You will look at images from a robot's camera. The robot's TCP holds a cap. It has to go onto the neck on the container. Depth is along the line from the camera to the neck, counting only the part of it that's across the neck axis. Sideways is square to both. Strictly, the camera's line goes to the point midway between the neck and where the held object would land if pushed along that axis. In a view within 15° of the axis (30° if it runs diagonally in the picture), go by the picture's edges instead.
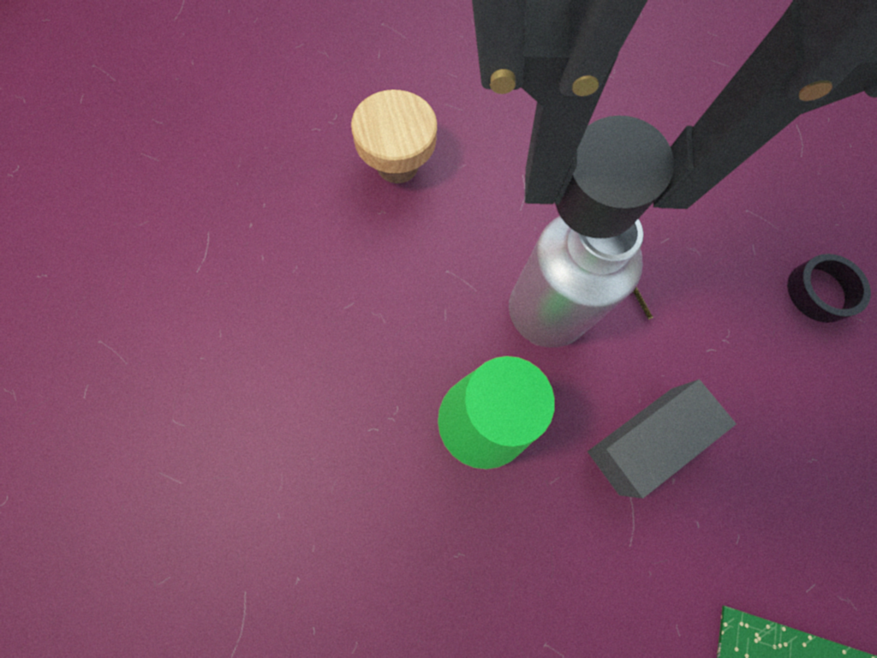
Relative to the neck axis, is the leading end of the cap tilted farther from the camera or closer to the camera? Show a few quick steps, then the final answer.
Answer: Leading end at (598, 198)
20 mm back along its center line: (619, 163)
If it were straight, that would be at (625, 156)
The difference has a component of 8.4 px closer to the camera
At about 3.03 px/mm, that's 8.4 / 3.03 = 2.8 mm
Its upper end leans asin(2.8 / 20) = 8° that way, so its leading end points farther from the camera
So: farther
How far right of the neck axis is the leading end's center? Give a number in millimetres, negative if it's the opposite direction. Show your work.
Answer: Leading end at (598, 198), neck at (610, 230)
Gap along the axis ≈ 13.2 mm
Pushed straight on, it lands at (583, 220)
Its miss has a component of 27.7 px left
Scale that way ≈ 2.97 px/mm
Offset = 27.7 / 2.97 = 9.3 mm
So: -9.3
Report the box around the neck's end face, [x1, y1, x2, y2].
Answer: [579, 202, 642, 259]
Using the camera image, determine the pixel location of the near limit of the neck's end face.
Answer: (594, 253)
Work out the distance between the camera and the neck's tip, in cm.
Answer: 17.0 cm
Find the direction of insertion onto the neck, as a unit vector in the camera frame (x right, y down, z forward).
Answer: [-0.04, 0.30, 0.95]
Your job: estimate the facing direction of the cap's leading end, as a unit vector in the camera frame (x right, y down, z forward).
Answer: [0.05, 0.19, 0.98]
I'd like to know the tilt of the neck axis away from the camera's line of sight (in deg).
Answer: 37°
